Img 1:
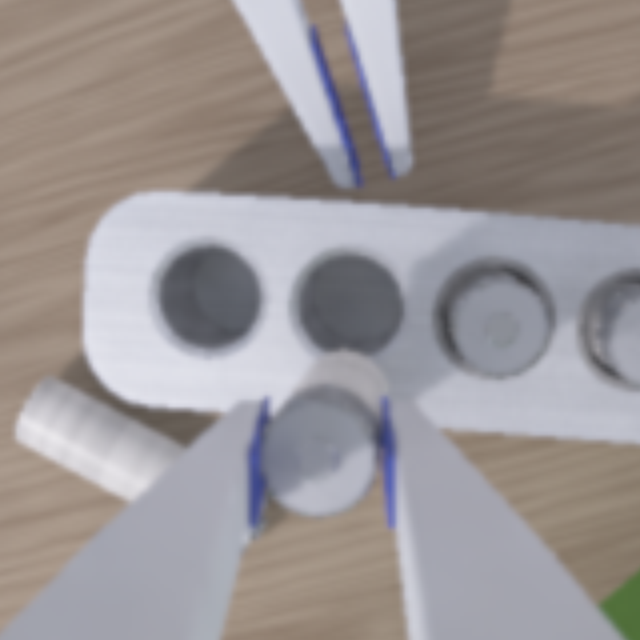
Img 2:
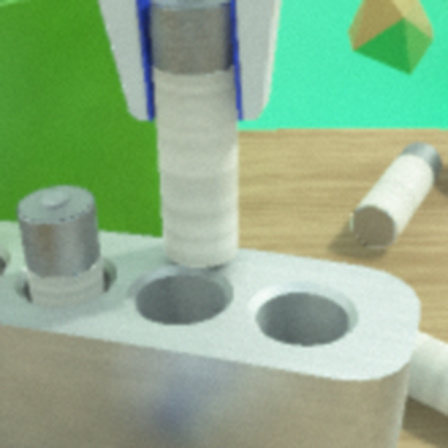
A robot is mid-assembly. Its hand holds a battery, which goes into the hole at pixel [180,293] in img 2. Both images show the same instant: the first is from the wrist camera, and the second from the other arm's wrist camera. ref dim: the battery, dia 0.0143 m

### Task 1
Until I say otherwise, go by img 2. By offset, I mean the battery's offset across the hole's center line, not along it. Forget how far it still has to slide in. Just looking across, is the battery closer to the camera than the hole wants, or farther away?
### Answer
farther away
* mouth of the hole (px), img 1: x=350, y=307
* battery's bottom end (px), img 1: x=344, y=395
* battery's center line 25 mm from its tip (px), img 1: x=332, y=422
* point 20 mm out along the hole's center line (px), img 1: x=342, y=318
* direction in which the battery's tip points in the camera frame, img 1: [0.06, -0.16, 0.98]
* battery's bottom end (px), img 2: x=201, y=249
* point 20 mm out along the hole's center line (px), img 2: x=175, y=196
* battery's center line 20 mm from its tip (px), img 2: x=198, y=156
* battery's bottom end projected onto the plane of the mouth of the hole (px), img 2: x=201, y=254
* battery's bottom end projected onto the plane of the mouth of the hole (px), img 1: x=344, y=394
